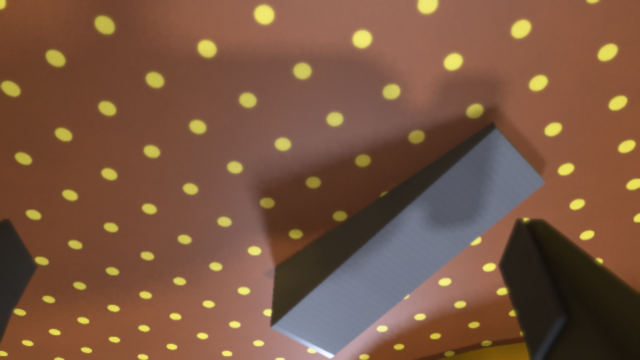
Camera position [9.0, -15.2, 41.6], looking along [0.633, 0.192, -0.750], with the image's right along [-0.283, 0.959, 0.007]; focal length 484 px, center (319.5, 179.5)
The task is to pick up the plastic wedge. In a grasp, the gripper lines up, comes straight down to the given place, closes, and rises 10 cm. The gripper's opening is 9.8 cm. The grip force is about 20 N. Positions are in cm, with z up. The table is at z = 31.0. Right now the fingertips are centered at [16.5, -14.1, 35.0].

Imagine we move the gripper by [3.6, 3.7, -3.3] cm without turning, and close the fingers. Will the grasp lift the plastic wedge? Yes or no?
Yes
